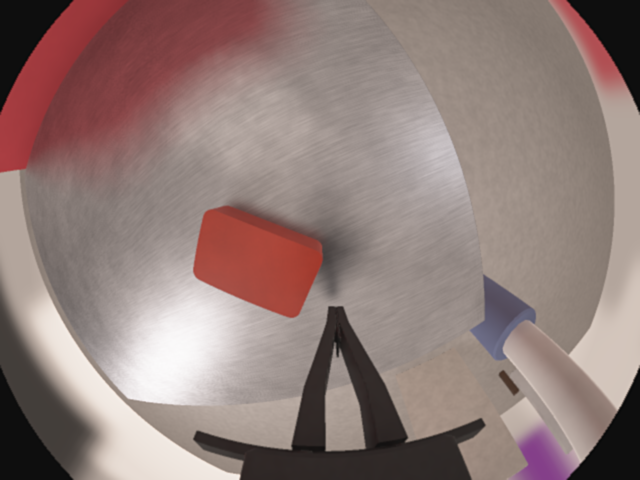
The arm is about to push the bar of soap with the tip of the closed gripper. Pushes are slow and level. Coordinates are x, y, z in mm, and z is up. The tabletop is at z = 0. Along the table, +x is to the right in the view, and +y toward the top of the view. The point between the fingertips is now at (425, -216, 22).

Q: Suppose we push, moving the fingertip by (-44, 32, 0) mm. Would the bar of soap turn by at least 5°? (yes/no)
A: no

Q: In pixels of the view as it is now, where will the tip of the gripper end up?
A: (277, 279)

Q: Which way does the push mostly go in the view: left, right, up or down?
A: left

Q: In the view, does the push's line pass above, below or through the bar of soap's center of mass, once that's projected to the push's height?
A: Through it
